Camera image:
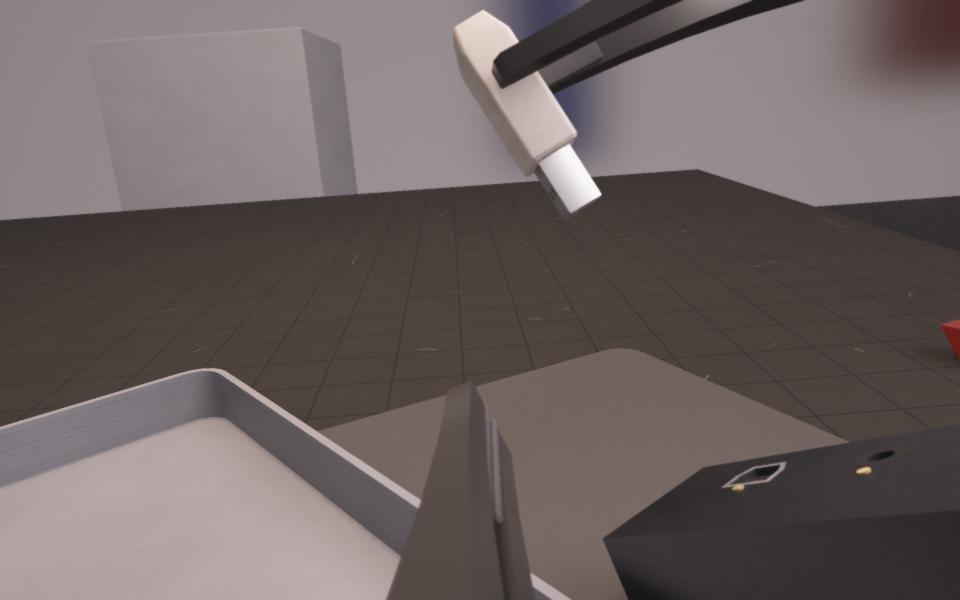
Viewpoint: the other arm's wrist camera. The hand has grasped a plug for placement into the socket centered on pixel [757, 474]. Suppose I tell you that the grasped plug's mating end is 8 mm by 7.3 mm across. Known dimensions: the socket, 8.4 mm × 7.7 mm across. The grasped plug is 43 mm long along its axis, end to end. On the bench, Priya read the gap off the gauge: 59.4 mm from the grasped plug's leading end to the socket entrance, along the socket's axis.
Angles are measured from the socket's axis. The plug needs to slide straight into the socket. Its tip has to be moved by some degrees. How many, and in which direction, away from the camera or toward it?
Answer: 6.3 degrees, toward the camera.
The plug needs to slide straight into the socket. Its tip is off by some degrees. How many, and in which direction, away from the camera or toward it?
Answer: 6.3 degrees, away from the camera.
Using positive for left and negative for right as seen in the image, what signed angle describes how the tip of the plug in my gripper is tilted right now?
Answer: -8.3°
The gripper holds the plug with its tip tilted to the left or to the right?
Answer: The tip is tilted to the right.
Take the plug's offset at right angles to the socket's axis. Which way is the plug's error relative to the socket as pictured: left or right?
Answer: Left
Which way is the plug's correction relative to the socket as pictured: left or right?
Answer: Right
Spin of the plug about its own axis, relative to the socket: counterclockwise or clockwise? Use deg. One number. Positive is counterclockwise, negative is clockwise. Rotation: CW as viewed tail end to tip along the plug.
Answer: -36.4
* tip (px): (583, 208)
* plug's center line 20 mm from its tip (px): (529, 123)
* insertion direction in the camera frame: [0.39, 0.92, -0.11]
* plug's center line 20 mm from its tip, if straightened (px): (543, 118)
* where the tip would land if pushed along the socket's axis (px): (711, 493)
